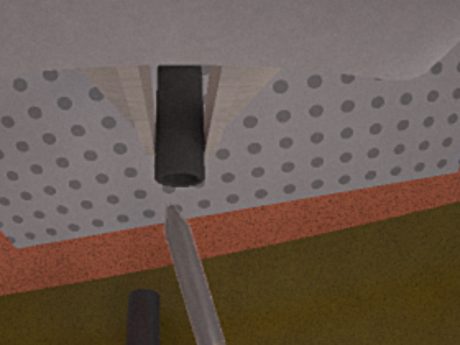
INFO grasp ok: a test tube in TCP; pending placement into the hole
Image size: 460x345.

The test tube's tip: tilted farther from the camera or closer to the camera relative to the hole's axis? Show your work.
If it were straight, the test tube would be seen about 75° from end-on
It's seen about 84° from end-on
Its tail end leans 84 - 75 = 9° farther from the camera, so its tip points closer to the camera
Answer: closer
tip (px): (168, 203)
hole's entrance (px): (179, 180)
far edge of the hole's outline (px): (179, 185)
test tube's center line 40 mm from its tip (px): (207, 330)
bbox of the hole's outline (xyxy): [161, 174, 198, 185]
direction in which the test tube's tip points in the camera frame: [-0.29, -0.96, 0.04]
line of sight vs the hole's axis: 71°
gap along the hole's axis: 7.1 mm
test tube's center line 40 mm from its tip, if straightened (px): (168, 340)
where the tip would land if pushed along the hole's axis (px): (169, 181)
